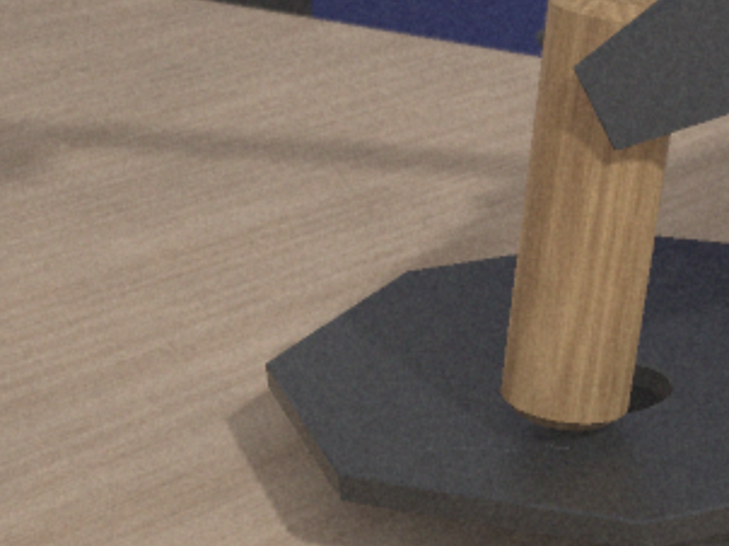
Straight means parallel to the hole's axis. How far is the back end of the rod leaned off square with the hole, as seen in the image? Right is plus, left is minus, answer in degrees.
10°

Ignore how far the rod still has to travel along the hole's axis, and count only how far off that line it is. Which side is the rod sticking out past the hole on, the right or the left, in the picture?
left

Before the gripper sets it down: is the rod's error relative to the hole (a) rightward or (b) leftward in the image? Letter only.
b

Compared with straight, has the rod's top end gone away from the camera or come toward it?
Away

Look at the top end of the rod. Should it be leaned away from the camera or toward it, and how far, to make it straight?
Toward the camera, 2 degrees

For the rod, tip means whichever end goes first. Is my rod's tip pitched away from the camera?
No.

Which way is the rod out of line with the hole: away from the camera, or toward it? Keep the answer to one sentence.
It is out of line toward the camera.
